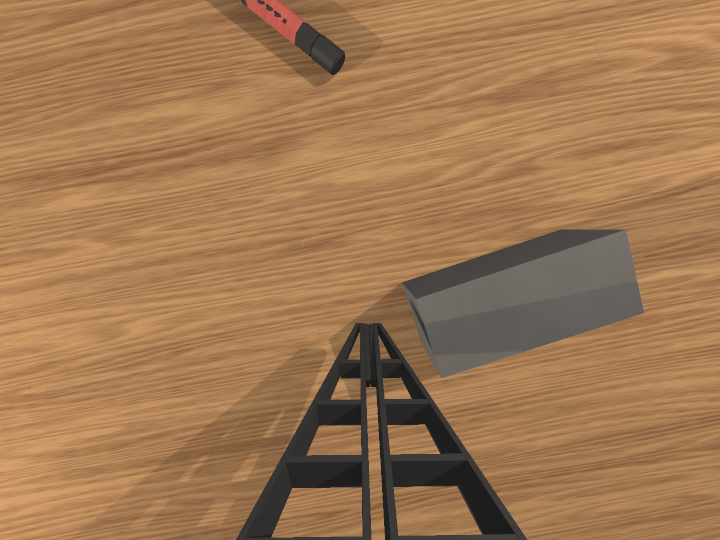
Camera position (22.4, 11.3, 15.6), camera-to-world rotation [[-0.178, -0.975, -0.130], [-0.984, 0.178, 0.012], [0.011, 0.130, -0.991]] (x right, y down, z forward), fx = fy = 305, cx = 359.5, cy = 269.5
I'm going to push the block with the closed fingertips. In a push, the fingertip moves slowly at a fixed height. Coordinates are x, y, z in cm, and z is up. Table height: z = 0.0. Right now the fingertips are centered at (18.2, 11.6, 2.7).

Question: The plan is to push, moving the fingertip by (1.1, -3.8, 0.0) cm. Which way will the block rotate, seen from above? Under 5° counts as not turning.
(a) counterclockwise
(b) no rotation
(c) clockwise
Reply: c

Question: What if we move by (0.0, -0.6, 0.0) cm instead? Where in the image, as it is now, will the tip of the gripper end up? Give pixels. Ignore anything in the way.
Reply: (382, 324)

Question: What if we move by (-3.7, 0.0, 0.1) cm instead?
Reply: (382, 406)

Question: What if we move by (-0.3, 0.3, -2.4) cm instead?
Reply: (362, 319)
